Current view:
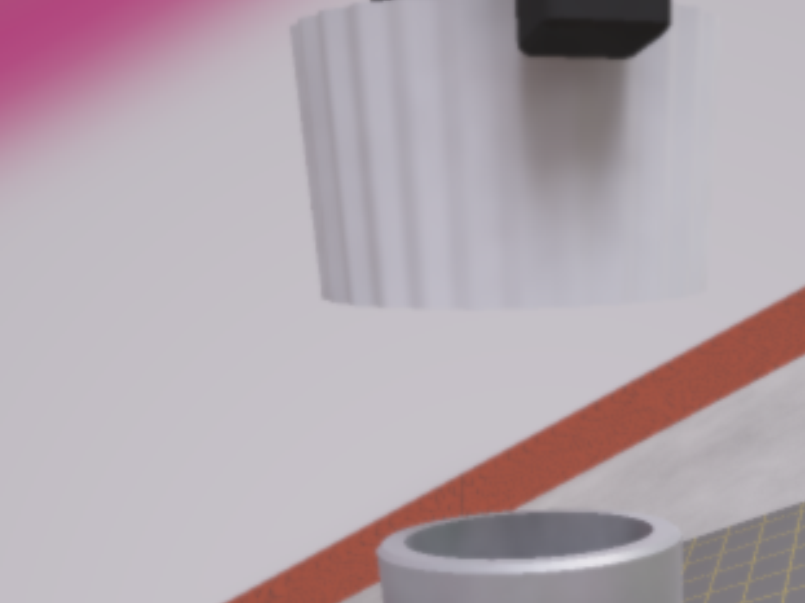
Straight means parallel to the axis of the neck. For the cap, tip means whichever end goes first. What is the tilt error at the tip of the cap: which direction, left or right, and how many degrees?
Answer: Left, 2°
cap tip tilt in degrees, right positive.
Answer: -2
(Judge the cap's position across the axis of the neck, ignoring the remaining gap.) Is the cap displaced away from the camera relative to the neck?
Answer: Yes
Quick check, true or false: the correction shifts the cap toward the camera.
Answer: True
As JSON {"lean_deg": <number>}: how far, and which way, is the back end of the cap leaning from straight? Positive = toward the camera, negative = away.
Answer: {"lean_deg": 7}
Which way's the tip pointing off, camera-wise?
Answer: Away from the camera.
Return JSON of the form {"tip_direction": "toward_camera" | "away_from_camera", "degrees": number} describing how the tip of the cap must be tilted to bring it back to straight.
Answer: {"tip_direction": "toward_camera", "degrees": 7}
